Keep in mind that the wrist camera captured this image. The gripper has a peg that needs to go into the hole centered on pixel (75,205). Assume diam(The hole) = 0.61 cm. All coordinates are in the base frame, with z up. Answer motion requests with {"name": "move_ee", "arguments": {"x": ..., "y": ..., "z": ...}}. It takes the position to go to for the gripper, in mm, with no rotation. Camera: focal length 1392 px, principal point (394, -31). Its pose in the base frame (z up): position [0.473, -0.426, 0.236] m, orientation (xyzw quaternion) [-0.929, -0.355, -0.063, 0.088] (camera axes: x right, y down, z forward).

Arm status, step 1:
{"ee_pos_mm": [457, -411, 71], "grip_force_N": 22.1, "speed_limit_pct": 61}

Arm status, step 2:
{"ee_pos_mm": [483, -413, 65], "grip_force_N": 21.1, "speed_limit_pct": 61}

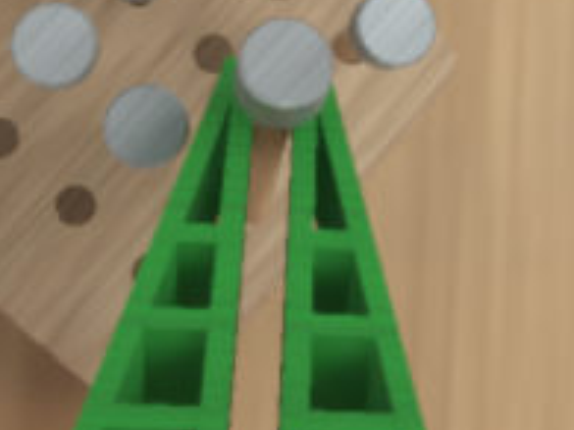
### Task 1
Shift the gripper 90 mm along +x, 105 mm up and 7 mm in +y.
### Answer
{"name": "move_ee", "arguments": {"x": 573, "y": -406, "z": 170}}
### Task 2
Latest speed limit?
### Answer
61%
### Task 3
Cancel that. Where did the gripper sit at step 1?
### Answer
[457, -411, 71]
